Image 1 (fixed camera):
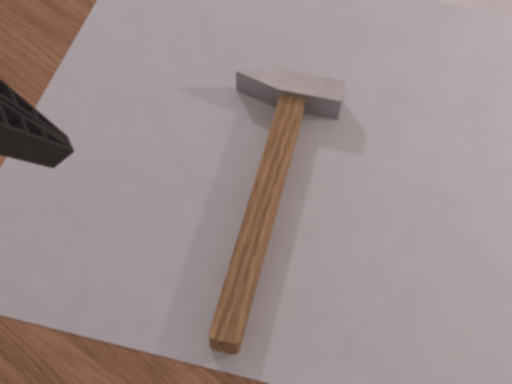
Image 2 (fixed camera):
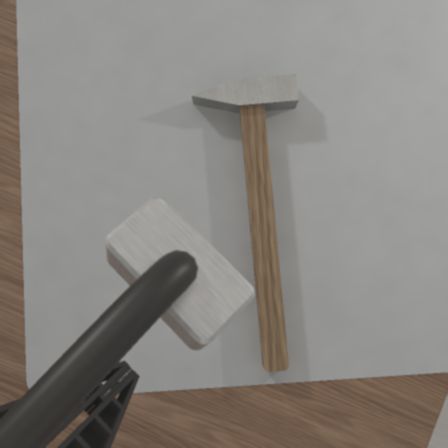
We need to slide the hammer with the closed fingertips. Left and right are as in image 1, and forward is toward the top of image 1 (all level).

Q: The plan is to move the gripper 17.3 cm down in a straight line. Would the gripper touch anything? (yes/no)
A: yes
